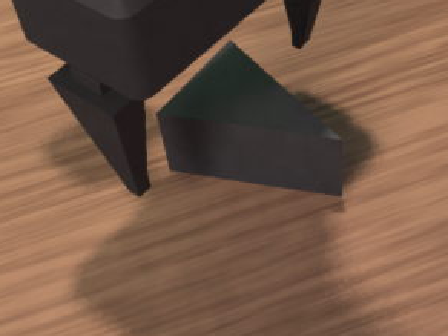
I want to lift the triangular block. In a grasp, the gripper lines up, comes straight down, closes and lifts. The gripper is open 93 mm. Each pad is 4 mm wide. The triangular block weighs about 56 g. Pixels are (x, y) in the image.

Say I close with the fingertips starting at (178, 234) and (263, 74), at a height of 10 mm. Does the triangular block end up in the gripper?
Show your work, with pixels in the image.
Way in: clear.
The fingers overlap it by 25 mm from their tips.
Width at the pads: 39 mm
Once gripped, the pads press on it about 20° from head-on.
Weight: about 56 g
Center of mass: (245, 125), 8 mm horizontally from the middle of where it's gripped
The pads can hold that.
Answer: Yes
